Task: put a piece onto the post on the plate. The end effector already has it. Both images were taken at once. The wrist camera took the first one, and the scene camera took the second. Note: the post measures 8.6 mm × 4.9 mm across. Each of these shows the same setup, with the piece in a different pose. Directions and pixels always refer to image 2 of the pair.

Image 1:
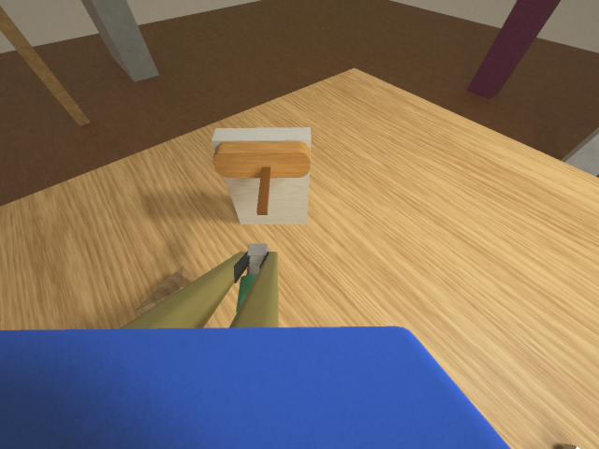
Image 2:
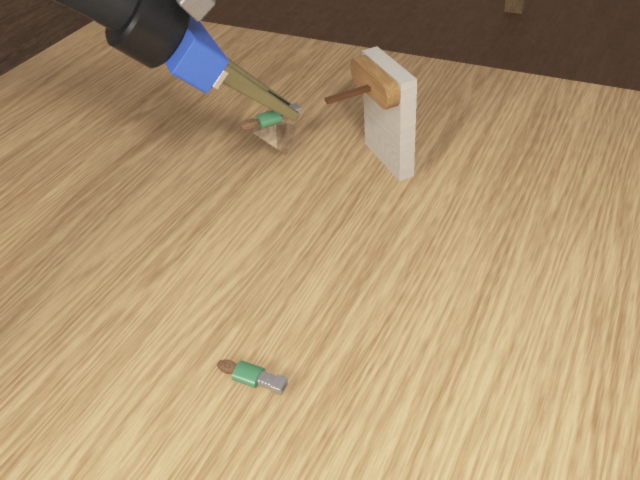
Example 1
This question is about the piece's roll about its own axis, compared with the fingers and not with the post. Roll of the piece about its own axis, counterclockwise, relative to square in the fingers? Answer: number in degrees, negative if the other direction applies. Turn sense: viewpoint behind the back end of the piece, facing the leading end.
0

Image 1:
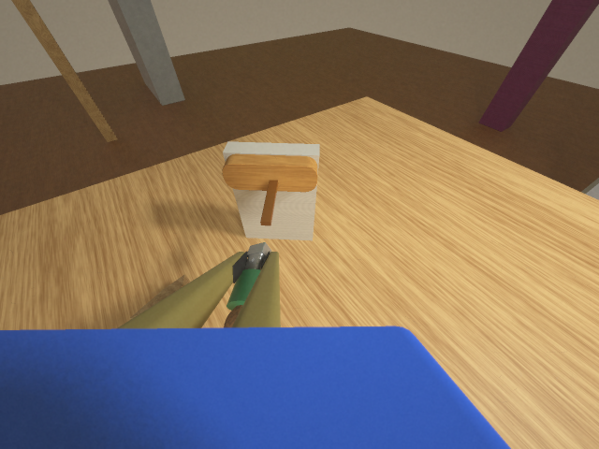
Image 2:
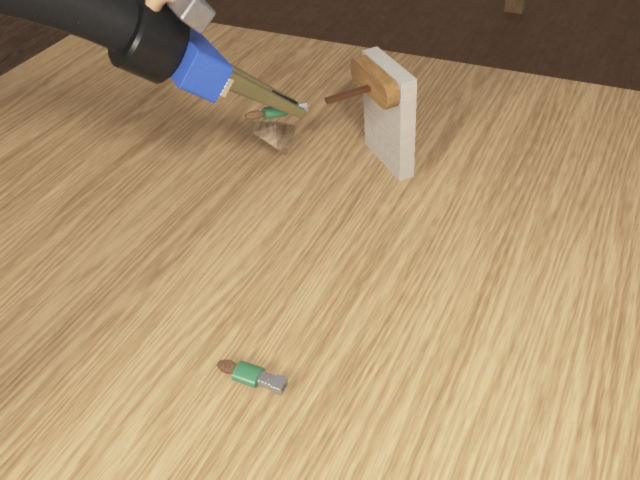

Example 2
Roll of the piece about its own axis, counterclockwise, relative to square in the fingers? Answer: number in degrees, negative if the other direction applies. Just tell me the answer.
25

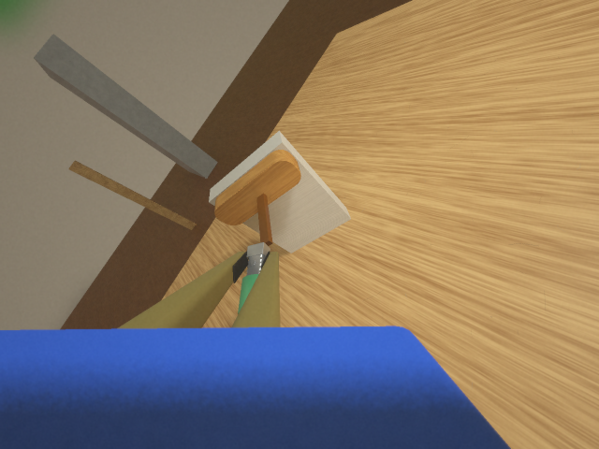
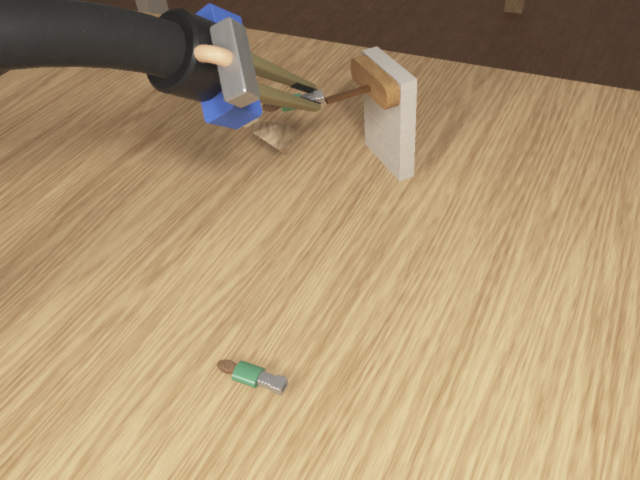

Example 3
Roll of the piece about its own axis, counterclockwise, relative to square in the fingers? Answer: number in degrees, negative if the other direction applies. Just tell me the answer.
23
